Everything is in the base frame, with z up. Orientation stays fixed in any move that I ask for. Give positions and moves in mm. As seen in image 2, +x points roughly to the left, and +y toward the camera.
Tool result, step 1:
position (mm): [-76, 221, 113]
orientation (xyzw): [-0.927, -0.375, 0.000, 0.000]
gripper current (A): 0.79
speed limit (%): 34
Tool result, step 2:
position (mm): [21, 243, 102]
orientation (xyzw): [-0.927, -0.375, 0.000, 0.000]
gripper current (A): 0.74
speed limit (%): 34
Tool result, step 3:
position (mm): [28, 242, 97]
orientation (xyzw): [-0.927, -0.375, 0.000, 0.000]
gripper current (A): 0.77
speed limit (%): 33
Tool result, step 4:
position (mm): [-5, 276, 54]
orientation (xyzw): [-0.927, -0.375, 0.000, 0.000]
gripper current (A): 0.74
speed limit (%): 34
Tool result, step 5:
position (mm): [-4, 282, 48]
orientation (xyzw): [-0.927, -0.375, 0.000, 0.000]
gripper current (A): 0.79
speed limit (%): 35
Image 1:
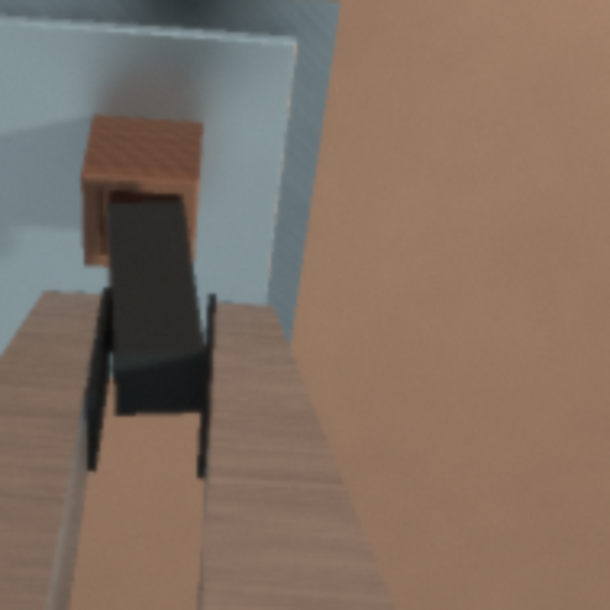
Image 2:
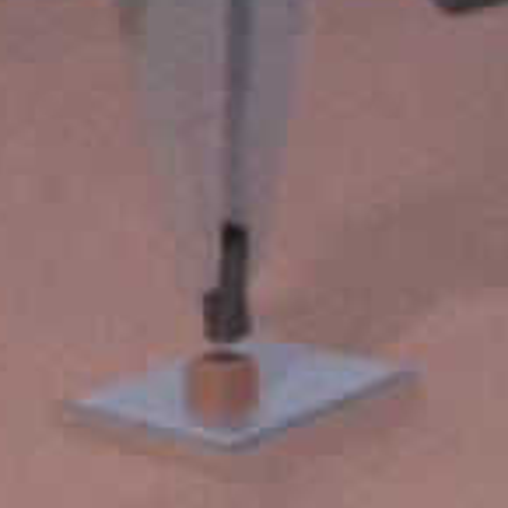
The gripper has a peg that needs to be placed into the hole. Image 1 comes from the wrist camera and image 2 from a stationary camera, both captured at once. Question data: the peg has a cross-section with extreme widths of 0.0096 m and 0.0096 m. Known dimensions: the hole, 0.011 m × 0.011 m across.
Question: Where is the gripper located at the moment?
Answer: [-4, 282, 48]
